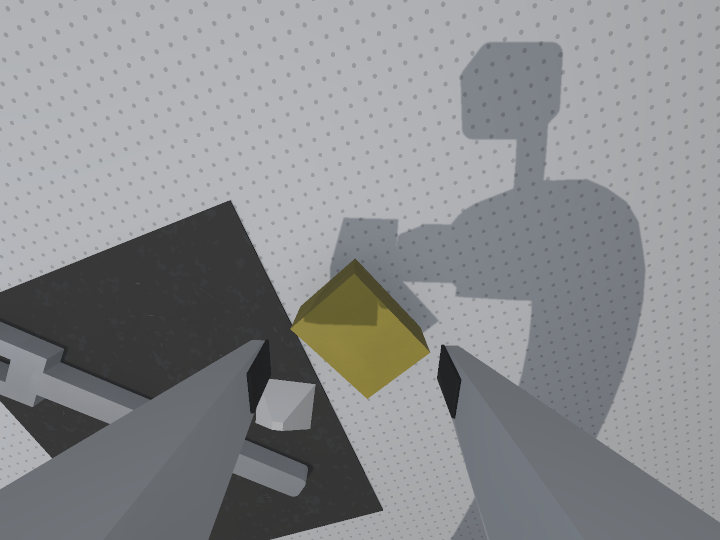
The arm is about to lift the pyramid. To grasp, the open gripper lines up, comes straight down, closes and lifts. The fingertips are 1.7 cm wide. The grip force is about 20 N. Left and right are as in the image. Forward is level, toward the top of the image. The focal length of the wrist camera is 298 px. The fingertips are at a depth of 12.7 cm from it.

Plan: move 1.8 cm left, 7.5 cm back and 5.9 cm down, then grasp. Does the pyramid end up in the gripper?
No

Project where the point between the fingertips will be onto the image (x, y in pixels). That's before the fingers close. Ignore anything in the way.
(330, 401)

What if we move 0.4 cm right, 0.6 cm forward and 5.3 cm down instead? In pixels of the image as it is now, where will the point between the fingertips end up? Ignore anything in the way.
(363, 296)

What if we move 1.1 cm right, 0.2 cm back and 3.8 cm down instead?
(376, 321)

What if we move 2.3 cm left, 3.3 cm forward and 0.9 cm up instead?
(291, 295)

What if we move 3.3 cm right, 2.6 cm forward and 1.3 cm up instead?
(446, 317)

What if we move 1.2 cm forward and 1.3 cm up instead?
(354, 351)

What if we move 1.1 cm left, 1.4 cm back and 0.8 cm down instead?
(332, 375)

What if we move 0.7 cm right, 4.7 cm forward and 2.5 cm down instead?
(371, 239)
